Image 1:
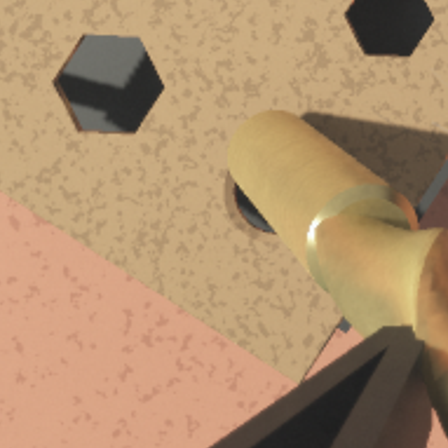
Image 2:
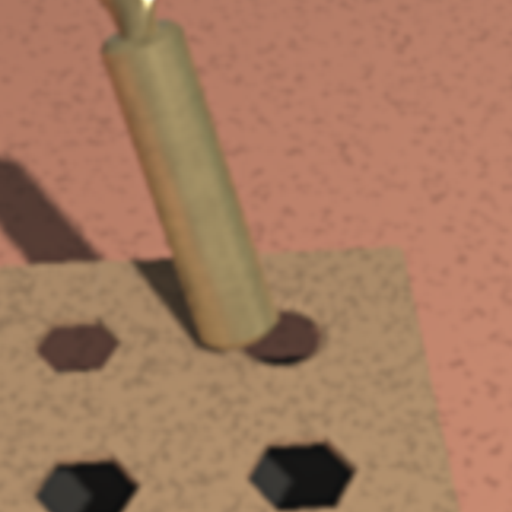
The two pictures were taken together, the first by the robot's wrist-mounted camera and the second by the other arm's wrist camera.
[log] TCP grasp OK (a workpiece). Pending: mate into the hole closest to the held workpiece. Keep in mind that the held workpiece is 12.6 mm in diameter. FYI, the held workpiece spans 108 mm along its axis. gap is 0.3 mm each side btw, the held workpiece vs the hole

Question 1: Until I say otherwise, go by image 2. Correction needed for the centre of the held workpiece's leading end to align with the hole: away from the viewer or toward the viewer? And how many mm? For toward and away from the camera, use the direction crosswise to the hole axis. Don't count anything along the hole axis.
4.2 mm away
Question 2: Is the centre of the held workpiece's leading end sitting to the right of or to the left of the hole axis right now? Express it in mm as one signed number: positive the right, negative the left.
-5.7
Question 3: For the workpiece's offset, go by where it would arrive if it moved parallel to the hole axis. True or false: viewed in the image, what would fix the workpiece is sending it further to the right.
True
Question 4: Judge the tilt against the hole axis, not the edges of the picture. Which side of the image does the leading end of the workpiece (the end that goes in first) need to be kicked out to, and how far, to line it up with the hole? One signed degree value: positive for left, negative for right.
17°
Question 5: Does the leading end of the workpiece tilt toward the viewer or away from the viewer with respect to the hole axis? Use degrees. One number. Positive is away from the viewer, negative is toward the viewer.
-24
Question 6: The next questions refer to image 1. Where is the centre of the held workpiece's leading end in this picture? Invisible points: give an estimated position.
(269, 150)
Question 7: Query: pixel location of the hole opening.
(275, 192)
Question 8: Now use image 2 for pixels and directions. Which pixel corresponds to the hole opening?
(279, 332)
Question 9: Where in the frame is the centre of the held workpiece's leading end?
(242, 335)
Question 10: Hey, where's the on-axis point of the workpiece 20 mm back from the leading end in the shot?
(201, 215)
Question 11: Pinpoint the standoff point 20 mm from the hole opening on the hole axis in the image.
(279, 237)
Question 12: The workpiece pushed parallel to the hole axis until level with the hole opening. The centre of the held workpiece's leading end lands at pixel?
(243, 351)
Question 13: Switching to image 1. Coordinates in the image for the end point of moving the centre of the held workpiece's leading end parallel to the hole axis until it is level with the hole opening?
(277, 145)
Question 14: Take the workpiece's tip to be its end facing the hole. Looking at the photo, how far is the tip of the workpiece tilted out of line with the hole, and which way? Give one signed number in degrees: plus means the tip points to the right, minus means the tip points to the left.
-29°
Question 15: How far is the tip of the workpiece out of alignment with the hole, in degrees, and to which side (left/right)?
29 degrees, left
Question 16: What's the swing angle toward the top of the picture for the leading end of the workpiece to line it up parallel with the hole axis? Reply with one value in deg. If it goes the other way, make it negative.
-1
